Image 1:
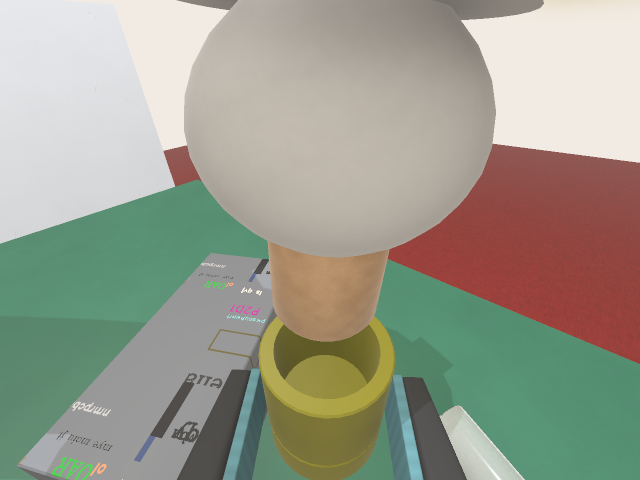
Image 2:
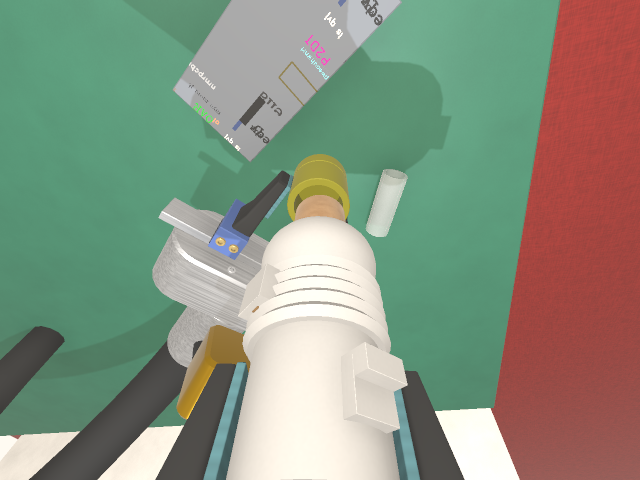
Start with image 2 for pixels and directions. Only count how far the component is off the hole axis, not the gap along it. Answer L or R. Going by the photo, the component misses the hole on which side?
R
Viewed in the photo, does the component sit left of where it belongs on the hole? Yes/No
No
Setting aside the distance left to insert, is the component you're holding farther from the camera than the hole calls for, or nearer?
Nearer
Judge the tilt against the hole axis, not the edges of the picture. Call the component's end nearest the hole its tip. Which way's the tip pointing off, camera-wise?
Toward the camera.
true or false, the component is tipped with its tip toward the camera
true
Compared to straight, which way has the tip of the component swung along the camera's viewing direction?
Toward the camera
